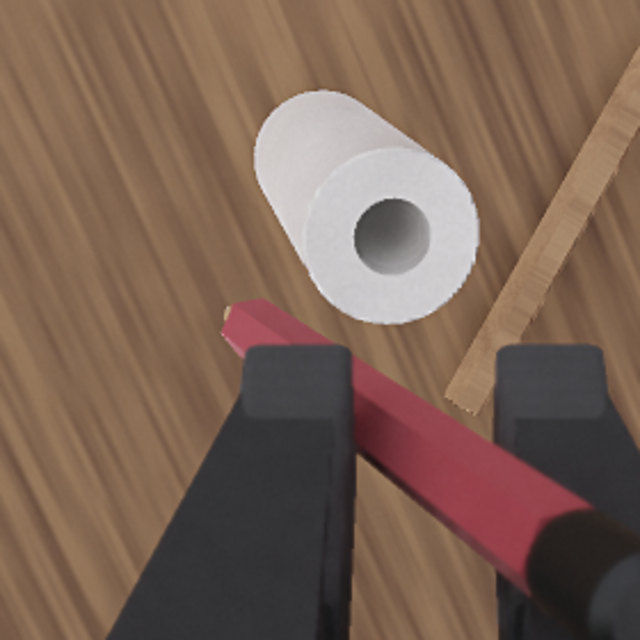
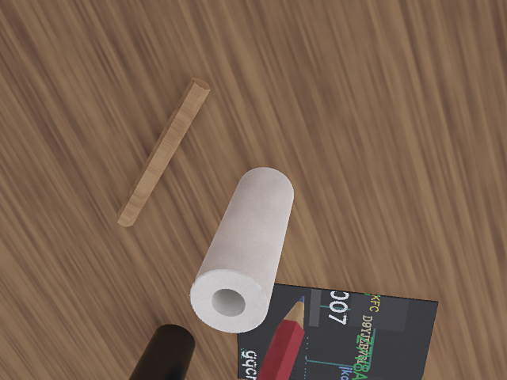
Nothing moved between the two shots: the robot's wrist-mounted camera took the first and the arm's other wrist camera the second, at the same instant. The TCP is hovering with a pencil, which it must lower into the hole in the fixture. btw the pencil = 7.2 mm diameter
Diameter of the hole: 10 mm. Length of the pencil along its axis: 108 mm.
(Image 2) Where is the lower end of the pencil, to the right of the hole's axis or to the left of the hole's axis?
Right
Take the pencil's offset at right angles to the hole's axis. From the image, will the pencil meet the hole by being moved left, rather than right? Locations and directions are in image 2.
Yes
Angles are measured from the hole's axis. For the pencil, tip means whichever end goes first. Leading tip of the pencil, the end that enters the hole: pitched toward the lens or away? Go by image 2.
Toward the lens
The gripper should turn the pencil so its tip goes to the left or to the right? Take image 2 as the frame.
So the tip goes to the left.
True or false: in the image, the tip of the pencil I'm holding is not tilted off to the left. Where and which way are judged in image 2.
True
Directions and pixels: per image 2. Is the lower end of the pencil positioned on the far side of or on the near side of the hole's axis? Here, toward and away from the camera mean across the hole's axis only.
Near side
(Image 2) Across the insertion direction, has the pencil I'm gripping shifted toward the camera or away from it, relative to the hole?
It has shifted toward the camera.
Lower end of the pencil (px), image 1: [227, 309]
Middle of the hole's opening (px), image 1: [392, 237]
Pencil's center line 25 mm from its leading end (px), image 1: [279, 347]
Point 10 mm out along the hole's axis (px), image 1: [407, 253]
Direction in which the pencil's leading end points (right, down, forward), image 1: [-0.35, -0.05, 0.94]
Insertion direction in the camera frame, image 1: [-0.20, -0.12, 0.97]
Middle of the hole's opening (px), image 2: [228, 302]
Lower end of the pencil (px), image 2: [303, 296]
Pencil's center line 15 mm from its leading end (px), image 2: [288, 336]
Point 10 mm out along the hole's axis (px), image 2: [220, 326]
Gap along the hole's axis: 3 mm
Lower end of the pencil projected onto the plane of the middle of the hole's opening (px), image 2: [304, 290]
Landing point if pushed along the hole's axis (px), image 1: [225, 303]
